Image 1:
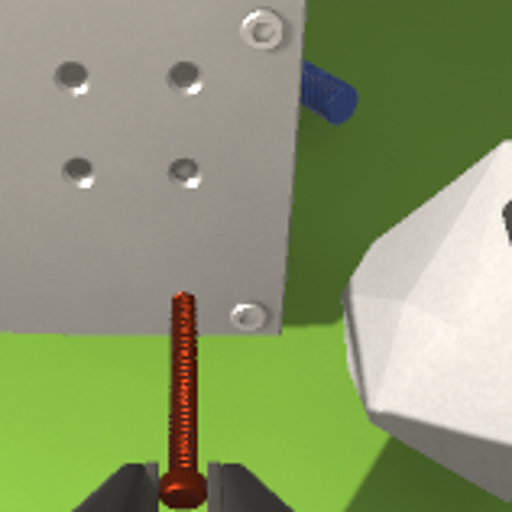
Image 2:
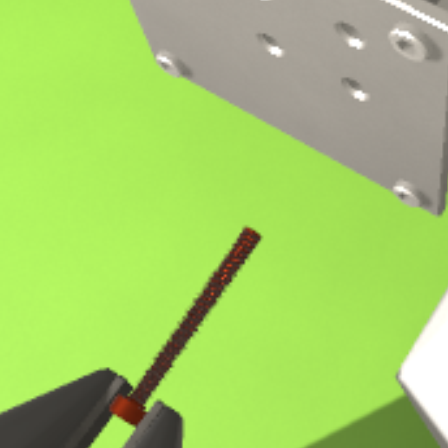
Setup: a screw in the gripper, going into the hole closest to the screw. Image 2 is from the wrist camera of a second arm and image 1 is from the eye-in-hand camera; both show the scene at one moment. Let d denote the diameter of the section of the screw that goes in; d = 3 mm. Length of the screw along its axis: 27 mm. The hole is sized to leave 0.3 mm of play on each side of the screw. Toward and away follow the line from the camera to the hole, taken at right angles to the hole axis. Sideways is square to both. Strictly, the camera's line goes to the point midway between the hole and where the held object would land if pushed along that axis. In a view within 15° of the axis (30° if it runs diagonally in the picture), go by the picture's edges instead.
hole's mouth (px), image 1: [185, 173]
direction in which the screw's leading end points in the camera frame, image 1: [0.00, -0.51, 0.86]
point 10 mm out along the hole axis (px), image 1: [185, 216]
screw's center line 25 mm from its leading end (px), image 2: [134, 404]
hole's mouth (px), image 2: [355, 89]
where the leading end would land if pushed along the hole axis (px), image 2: [354, 92]
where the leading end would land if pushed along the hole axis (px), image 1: [184, 180]
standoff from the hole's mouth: 24.6 mm
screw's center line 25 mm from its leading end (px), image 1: [183, 482]

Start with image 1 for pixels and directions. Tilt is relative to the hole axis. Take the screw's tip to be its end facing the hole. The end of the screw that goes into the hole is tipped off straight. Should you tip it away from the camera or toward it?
away

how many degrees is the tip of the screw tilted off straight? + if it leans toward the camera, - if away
+4°
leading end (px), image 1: [183, 300]
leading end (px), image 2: [253, 231]

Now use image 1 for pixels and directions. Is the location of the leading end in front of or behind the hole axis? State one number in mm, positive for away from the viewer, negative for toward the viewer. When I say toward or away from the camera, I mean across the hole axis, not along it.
1.3

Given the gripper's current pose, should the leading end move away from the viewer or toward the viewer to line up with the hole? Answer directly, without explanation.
toward
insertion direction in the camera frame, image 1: [0.00, -0.46, 0.89]
